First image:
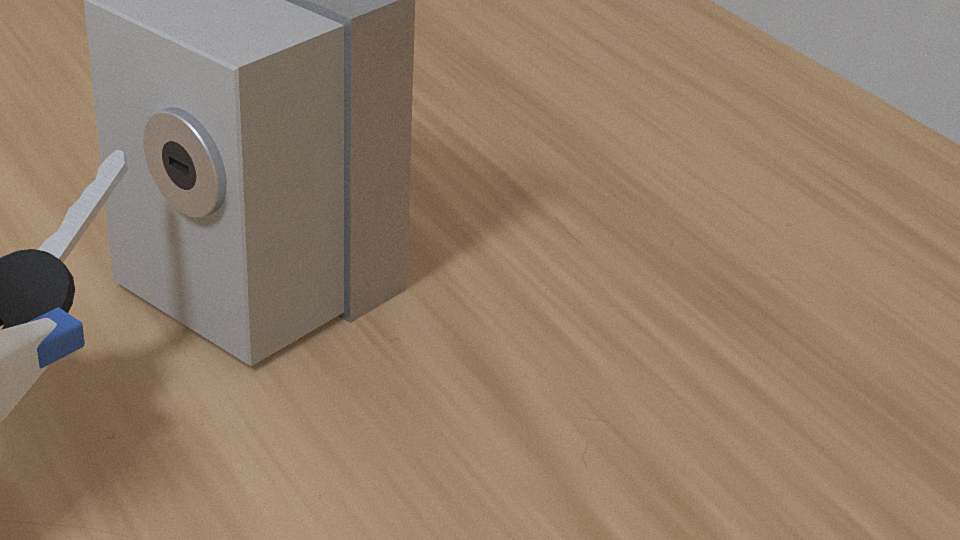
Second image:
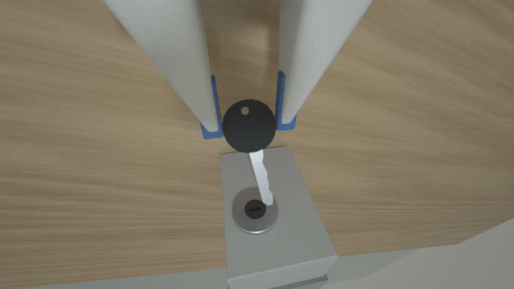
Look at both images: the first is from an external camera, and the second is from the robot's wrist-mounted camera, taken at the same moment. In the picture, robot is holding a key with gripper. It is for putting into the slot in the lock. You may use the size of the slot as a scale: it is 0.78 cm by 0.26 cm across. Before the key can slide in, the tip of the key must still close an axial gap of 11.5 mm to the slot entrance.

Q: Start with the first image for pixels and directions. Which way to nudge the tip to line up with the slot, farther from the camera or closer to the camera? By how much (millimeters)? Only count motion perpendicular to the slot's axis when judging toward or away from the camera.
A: Closer, 3 mm
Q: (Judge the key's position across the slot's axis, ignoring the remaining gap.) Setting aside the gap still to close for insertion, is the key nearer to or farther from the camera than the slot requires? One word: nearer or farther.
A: farther
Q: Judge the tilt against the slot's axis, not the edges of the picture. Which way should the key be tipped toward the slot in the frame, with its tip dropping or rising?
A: dropping
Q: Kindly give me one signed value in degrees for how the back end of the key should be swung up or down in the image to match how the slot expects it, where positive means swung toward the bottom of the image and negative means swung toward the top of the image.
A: -30°
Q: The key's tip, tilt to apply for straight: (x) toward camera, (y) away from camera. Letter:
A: y
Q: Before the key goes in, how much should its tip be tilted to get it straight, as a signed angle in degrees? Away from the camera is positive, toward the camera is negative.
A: +10°
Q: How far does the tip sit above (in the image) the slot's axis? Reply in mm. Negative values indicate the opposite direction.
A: 9
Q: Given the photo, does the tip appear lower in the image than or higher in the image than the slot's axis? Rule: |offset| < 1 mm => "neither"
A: Higher
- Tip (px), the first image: [121, 153]
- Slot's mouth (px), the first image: [178, 165]
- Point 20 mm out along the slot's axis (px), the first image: [115, 193]
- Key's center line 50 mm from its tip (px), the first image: [7, 317]
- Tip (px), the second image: [270, 204]
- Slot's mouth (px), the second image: [255, 208]
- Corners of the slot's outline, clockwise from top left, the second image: [248, 208], [260, 205], [261, 209], [249, 211]
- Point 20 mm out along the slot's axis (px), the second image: [255, 189]
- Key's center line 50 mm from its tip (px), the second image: [247, 117]
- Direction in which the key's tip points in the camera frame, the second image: [0.25, 0.94, 0.23]
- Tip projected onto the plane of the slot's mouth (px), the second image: [269, 214]
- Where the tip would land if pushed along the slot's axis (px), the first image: [158, 137]
